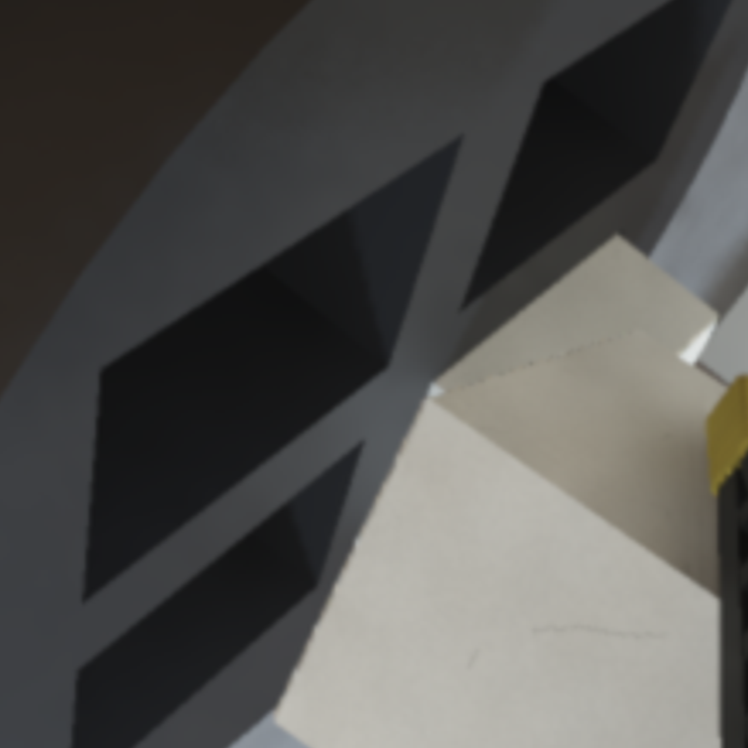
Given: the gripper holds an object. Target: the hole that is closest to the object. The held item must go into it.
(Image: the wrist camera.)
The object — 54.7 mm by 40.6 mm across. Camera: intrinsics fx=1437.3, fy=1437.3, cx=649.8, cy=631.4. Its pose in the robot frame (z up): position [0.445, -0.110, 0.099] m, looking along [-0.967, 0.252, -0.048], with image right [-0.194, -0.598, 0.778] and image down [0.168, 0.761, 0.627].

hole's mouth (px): (273, 368)
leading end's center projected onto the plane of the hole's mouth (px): (280, 352)
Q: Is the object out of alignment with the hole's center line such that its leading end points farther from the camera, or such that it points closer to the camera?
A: farther
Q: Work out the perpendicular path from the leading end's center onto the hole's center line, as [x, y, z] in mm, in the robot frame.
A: [-1.0, 2.3, 0.0]
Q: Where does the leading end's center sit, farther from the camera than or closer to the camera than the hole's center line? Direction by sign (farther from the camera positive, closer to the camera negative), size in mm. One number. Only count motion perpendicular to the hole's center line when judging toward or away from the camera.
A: -1.6
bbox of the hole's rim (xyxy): [81, 132, 465, 604]
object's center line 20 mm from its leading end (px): (608, 602)
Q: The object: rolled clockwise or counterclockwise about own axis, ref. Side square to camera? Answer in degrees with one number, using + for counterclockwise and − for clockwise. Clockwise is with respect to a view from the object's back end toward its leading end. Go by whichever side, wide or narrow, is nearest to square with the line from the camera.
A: 27
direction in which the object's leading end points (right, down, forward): [-0.81, -0.57, 0.12]
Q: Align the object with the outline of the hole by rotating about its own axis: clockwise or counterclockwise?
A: counterclockwise
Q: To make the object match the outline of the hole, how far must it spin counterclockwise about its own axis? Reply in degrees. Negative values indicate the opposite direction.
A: 25
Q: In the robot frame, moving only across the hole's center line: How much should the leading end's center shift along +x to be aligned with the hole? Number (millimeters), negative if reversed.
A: -1.0
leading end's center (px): (469, 504)
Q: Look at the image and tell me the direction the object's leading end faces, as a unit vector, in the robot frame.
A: [-0.06, 0.08, -0.99]
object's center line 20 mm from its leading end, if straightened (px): (603, 612)
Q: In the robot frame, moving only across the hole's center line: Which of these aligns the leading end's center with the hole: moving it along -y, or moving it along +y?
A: +y
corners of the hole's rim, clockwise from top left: (100, 368), (465, 132), (388, 367), (81, 604)
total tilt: 6 degrees
